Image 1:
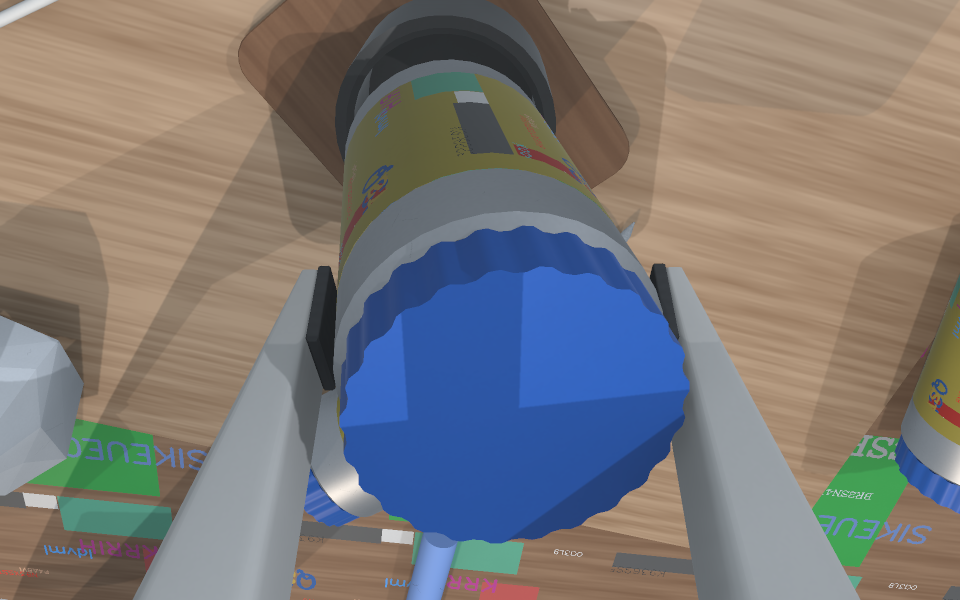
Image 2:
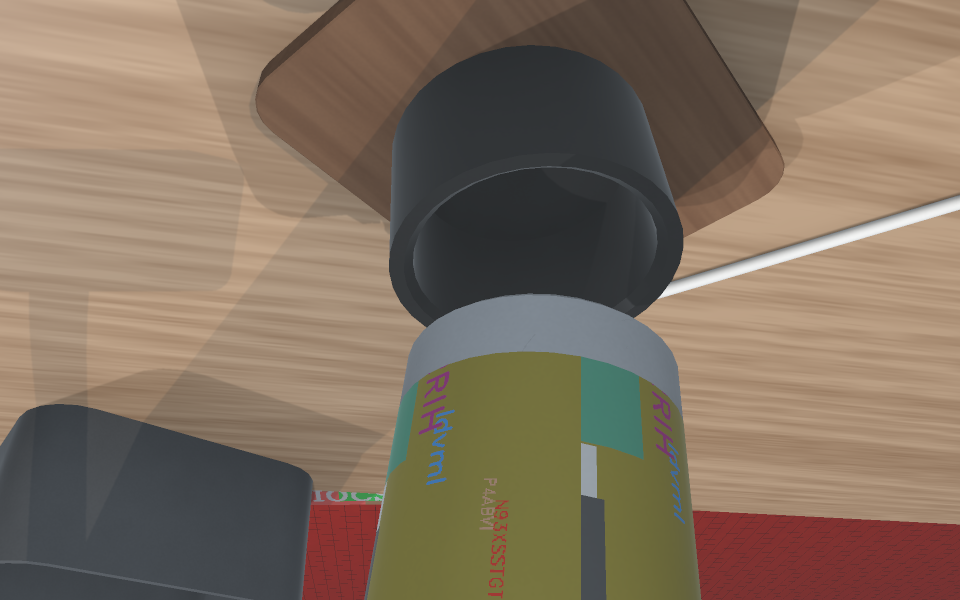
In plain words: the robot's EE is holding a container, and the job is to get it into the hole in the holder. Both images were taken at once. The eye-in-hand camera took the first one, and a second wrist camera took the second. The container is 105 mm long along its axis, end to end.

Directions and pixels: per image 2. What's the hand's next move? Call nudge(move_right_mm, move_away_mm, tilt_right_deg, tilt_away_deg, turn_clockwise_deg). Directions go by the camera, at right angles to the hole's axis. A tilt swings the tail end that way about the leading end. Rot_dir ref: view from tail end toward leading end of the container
nudge(2.0, -0.8, 8, 1, 0)
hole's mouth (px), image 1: [445, 130]
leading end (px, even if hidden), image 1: [447, 160]
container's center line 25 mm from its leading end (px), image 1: [457, 198]
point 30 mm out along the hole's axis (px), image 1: [439, 168]
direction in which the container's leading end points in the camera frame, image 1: [-0.13, -0.50, 0.85]
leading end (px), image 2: [540, 372]
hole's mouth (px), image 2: [535, 267]
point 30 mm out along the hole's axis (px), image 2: [551, 380]
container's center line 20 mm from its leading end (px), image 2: [536, 463]
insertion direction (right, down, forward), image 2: [-0.05, -0.76, 0.64]
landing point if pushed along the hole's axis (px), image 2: [527, 270]
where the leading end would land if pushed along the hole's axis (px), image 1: [451, 127]
